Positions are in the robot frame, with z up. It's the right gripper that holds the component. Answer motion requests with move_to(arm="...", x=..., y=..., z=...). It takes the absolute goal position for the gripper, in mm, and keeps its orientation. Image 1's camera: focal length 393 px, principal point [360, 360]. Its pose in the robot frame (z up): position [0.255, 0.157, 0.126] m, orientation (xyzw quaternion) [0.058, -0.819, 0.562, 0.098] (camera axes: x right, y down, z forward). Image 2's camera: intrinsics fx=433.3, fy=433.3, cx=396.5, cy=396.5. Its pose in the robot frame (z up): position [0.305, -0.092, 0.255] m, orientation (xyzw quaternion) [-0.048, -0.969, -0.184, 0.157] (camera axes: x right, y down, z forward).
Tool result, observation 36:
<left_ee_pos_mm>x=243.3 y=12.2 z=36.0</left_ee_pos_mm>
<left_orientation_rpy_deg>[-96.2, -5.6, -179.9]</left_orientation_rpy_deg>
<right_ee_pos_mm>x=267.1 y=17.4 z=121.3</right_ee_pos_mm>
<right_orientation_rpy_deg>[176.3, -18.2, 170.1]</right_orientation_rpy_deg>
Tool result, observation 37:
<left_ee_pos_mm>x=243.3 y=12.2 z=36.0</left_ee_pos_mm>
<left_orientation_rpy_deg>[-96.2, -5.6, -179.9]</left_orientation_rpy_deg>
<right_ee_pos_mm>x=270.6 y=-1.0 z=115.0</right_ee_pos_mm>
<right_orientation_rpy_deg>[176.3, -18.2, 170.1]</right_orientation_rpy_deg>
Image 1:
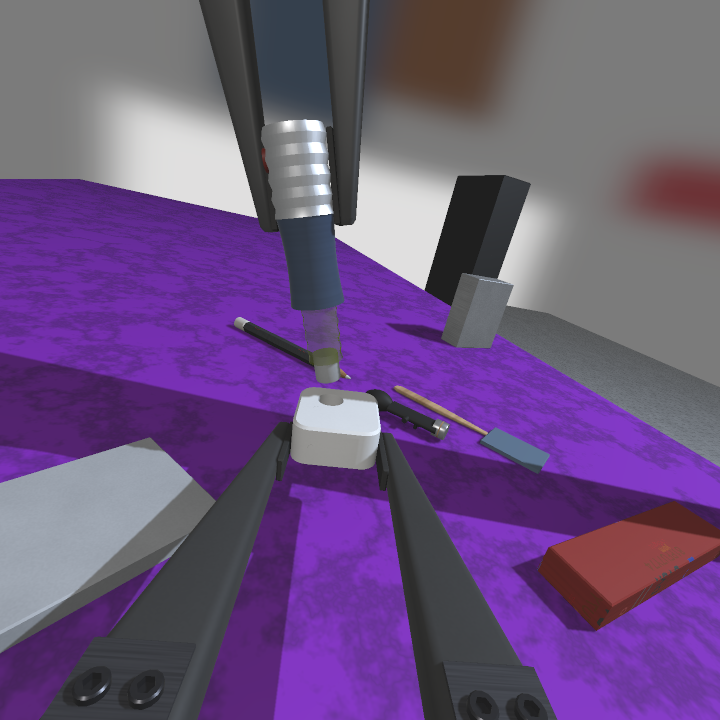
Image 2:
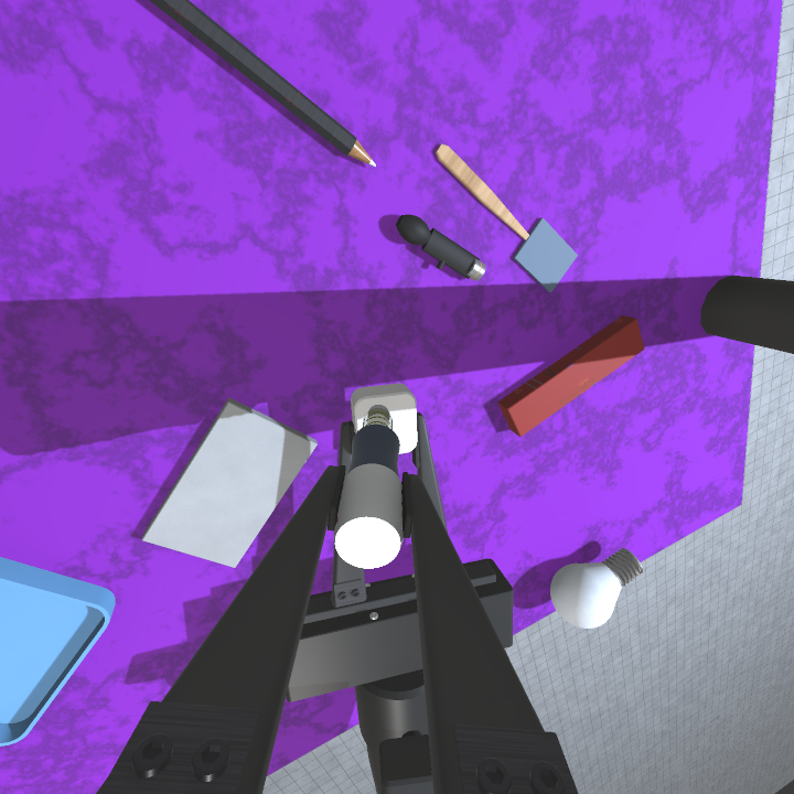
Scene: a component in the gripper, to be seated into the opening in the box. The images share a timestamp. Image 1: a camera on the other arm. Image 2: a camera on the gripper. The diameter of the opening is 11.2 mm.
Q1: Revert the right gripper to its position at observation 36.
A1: move_to(arm="right", x=267.1, y=17.4, z=121.3)
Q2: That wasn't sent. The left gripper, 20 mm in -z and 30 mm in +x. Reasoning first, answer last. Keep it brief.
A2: Now at x=243.3 y=12.2 z=36.0
Move by x=30.0 y=0.0 z=-20.0
x: 243.3 + 30.0 = 273.3
y: 12.2 + 0.0 = 12.2
z: 36.0 - 20.0 = 16.0
Final answer: move_to(arm="left", x=273.3, y=12.2, z=16.0)
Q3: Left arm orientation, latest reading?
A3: [-96.2, -5.6, -179.9]
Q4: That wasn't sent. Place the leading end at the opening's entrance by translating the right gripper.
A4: move_to(arm="right", x=267.9, y=4.5, z=107.6)
